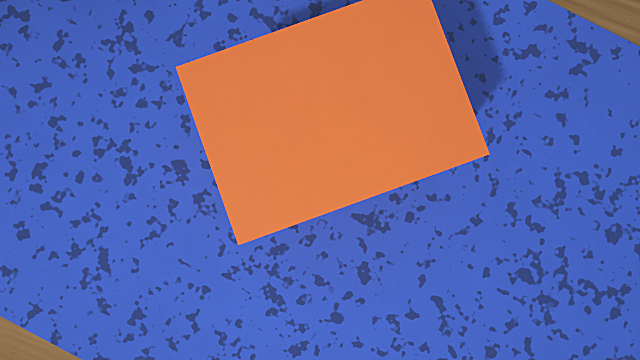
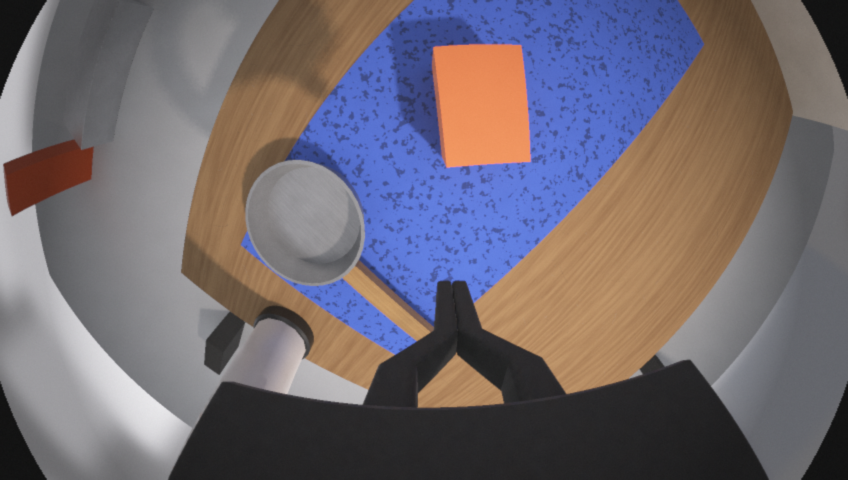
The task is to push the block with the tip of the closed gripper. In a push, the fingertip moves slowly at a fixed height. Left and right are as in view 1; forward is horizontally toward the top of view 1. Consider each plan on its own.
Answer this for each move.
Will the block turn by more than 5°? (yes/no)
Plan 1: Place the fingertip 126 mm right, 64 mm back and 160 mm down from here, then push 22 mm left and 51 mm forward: yes
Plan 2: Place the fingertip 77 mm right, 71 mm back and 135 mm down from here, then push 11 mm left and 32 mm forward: yes
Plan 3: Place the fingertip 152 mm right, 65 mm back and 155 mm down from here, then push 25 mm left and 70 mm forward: yes
